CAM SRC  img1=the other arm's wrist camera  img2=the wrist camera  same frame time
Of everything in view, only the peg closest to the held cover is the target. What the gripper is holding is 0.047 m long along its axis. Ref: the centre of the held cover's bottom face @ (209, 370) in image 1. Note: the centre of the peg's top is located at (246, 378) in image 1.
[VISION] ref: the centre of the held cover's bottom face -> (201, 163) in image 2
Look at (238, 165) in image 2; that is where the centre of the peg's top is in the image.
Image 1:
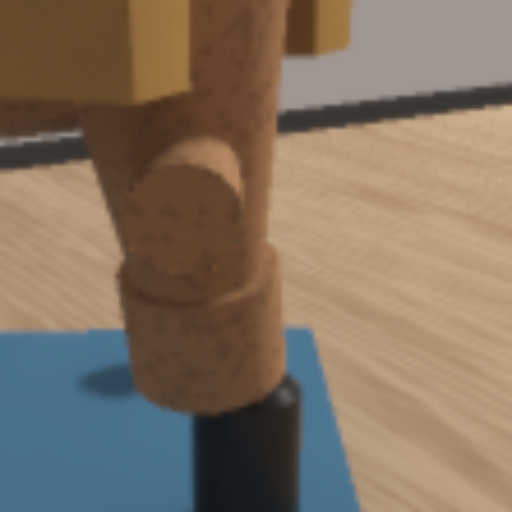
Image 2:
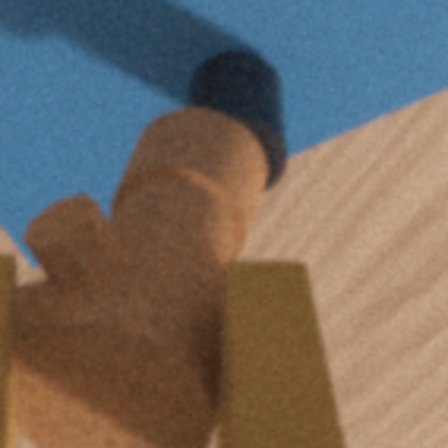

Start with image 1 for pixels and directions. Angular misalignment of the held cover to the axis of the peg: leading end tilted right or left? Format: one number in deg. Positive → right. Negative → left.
+5
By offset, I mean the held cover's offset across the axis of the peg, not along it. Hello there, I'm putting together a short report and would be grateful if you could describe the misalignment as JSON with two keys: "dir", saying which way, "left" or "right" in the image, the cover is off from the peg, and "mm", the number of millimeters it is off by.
{"dir": "left", "mm": 4.3}
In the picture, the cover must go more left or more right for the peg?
More right
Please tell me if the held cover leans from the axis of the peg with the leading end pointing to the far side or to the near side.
far side
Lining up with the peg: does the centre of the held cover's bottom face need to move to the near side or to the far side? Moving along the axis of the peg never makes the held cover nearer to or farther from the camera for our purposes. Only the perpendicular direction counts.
far side
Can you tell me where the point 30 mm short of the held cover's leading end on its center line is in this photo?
(179, 120)
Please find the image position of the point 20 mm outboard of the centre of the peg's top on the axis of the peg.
(247, 212)
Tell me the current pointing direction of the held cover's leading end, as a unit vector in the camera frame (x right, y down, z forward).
[0.14, 0.79, 0.60]
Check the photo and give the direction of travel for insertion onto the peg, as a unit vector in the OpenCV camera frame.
[0.04, 0.90, 0.43]
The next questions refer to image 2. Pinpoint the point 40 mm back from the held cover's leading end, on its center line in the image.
(123, 364)
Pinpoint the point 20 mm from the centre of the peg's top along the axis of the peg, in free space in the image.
(243, 257)
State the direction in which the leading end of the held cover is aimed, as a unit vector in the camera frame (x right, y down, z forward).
[0.26, -0.65, 0.72]
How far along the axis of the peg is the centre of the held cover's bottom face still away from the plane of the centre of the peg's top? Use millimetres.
2.6 mm
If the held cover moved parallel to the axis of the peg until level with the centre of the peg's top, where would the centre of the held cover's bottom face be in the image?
(200, 151)
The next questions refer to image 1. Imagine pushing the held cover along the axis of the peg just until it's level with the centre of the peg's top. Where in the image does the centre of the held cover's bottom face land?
(209, 390)
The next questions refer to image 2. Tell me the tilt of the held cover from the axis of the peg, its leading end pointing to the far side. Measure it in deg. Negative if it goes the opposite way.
0
